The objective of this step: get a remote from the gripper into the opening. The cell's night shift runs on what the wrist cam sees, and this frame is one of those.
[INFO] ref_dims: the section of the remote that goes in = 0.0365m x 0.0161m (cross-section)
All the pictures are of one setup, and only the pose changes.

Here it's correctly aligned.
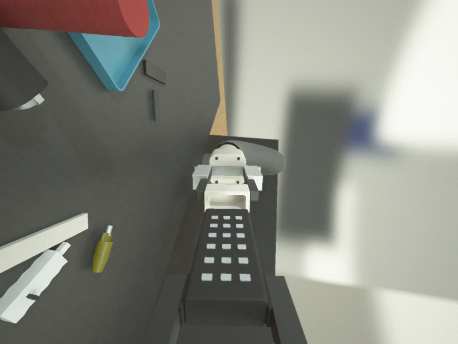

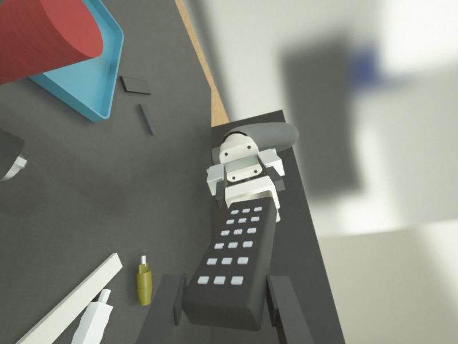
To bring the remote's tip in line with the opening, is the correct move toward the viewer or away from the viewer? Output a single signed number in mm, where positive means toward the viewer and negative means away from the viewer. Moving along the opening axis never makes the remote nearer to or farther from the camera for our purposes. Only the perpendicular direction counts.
-3.6
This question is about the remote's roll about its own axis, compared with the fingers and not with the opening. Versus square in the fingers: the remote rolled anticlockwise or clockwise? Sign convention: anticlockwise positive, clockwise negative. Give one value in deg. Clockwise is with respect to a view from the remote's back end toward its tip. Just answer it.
21
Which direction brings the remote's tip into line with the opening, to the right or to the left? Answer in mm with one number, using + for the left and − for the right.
-0.3
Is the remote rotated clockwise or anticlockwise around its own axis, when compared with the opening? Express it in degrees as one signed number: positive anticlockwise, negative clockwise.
2

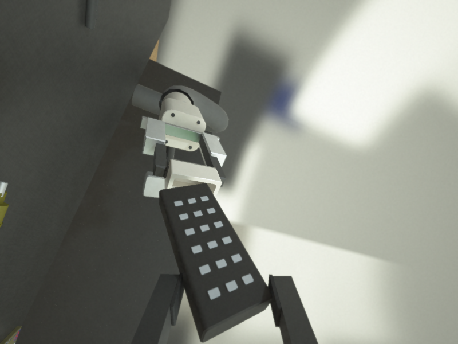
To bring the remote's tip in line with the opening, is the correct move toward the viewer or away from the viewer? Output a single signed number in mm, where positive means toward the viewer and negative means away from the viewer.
-11.6
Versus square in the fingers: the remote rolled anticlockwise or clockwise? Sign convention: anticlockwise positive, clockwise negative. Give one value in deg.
-11
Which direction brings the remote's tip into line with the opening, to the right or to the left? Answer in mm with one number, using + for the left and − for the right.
-8.7
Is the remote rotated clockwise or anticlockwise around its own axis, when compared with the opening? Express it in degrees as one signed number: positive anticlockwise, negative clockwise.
12

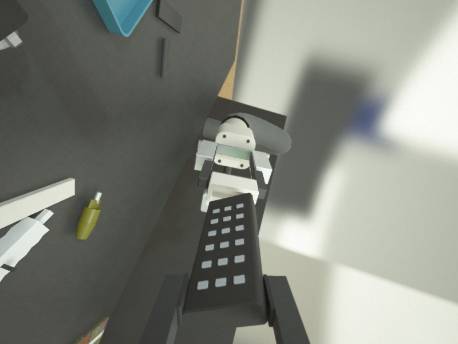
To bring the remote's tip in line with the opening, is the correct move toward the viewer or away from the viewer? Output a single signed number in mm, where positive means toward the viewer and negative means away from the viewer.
-3.8
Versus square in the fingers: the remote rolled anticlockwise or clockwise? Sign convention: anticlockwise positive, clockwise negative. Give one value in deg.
18
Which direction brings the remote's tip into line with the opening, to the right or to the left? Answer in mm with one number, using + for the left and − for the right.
0.7
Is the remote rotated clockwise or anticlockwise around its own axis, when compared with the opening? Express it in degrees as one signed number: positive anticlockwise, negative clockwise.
28

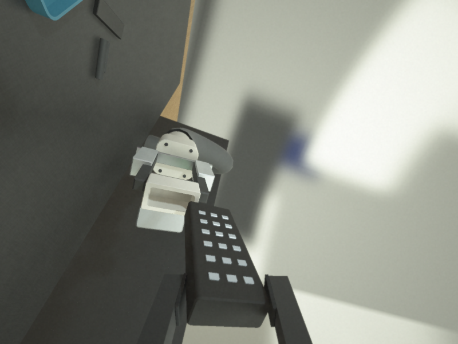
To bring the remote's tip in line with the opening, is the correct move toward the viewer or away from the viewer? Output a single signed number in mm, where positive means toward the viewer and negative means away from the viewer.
10.5
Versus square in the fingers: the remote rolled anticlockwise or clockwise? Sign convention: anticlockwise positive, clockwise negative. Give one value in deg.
-19
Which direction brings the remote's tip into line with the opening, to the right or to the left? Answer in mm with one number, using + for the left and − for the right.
29.0
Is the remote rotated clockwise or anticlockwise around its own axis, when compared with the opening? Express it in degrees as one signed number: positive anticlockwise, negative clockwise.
-2

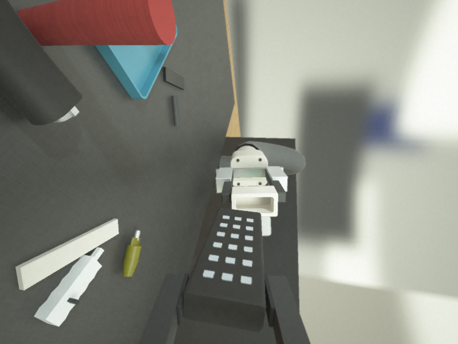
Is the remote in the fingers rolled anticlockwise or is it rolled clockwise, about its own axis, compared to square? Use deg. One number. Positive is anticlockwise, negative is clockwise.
-3
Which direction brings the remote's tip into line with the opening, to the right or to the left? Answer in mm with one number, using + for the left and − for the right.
-14.9
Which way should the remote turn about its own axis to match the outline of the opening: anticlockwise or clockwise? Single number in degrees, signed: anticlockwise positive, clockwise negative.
6
